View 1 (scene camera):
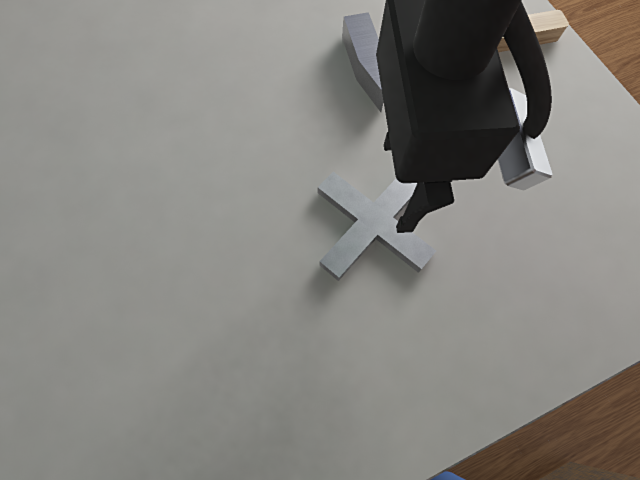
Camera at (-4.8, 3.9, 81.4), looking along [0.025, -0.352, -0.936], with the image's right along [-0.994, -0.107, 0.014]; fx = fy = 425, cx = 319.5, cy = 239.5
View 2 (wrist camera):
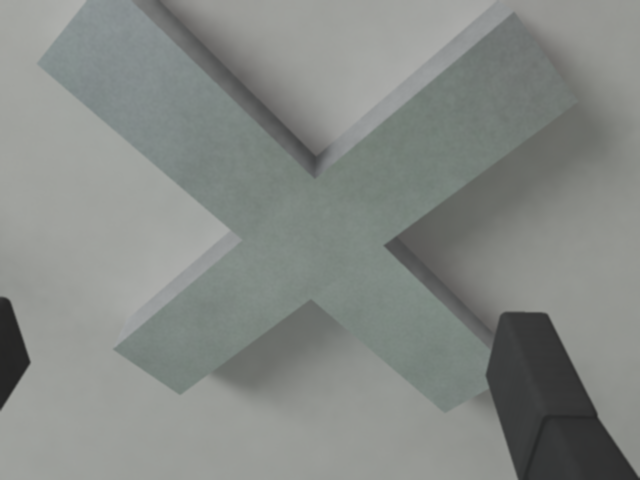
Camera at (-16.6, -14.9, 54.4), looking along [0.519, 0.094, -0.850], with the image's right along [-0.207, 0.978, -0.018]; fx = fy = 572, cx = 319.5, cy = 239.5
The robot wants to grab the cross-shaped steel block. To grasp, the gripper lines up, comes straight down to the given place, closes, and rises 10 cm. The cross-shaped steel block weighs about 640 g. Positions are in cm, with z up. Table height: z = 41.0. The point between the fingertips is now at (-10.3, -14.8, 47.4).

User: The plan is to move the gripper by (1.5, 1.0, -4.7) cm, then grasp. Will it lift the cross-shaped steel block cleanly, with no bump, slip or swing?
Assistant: No

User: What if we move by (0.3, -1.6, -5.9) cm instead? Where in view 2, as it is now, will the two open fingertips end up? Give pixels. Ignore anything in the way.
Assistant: (65, 172) and (368, 181)

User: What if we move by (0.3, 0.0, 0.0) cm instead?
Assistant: (23, 344) and (485, 358)
